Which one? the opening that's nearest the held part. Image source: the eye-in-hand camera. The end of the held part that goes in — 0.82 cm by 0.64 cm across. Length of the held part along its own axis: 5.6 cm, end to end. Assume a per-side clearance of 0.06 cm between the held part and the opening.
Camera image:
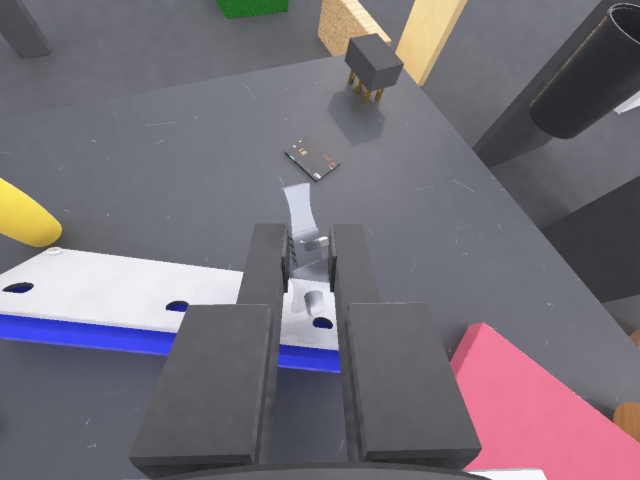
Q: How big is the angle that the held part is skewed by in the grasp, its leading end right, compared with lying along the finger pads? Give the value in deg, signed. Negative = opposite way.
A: 9

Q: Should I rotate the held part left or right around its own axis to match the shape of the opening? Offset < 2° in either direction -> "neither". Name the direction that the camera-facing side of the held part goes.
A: left

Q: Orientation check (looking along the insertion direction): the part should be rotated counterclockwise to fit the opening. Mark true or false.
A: False

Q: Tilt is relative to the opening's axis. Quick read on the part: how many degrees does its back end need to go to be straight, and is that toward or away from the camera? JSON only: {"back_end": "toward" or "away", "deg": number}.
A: {"back_end": "toward", "deg": 2}

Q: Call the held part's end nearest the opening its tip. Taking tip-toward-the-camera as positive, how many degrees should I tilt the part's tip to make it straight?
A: -2 degrees
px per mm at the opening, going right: 2.2
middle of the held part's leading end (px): (316, 312)
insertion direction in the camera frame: [-0.17, 0.91, 0.38]
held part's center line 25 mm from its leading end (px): (307, 260)
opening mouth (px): (322, 323)
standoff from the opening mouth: 5.7 mm
